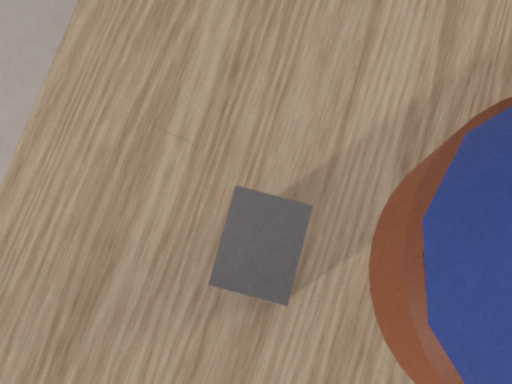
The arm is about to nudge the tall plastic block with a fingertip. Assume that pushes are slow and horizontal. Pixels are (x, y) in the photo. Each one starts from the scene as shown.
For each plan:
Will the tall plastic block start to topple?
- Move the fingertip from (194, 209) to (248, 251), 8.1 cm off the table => Yes
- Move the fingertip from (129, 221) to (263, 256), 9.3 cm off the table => Yes
